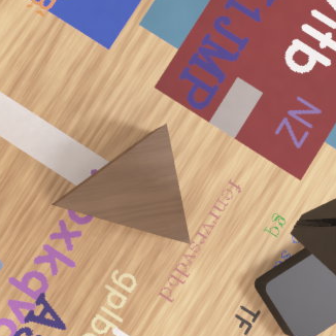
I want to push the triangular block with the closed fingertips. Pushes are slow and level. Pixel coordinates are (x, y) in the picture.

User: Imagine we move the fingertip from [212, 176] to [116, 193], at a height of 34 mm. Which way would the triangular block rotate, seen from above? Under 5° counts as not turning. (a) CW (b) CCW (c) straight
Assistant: c

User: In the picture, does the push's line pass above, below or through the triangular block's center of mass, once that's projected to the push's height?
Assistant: Through it

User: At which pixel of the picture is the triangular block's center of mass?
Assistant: [130, 191]

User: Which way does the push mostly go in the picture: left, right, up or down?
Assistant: left
